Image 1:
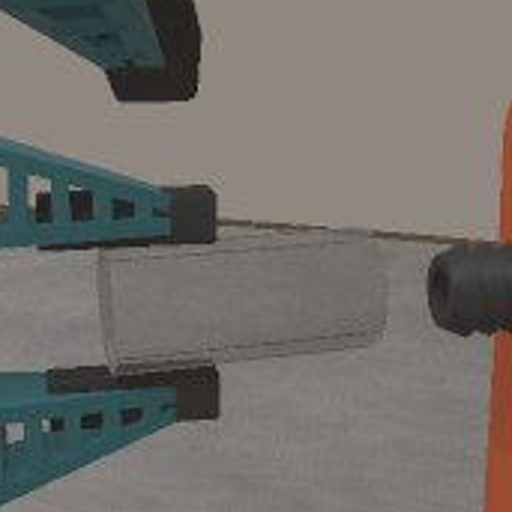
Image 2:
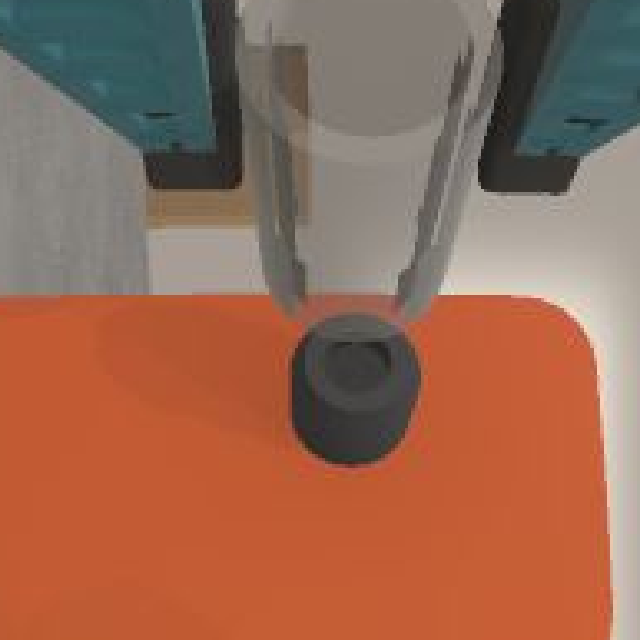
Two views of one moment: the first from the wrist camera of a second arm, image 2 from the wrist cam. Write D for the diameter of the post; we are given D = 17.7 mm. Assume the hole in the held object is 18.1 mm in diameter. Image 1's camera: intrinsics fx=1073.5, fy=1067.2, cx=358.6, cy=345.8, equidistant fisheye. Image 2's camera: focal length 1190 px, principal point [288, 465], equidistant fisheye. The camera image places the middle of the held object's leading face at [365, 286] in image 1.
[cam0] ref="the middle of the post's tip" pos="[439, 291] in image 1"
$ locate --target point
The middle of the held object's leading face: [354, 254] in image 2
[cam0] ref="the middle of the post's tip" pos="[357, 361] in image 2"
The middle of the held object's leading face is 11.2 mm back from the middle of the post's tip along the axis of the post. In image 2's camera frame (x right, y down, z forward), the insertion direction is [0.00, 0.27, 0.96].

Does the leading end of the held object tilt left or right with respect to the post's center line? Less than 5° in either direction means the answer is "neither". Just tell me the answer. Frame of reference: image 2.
neither
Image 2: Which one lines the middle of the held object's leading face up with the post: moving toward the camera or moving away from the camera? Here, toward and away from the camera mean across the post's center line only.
toward
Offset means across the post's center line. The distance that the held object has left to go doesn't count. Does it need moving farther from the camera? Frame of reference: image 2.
No.
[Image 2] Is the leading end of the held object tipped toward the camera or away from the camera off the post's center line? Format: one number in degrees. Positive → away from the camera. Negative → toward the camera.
+4
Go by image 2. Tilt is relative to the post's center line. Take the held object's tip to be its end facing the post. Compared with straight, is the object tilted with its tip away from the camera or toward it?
It's tilted with its tip away from the camera.
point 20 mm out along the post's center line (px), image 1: [335, 296]
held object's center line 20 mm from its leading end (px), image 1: [264, 296]
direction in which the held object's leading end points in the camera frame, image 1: [0.94, -0.11, 0.33]
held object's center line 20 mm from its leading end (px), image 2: [359, 186]
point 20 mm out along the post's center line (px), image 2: [367, 300]
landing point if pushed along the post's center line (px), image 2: [349, 291]
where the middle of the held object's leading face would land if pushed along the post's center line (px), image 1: [421, 284]
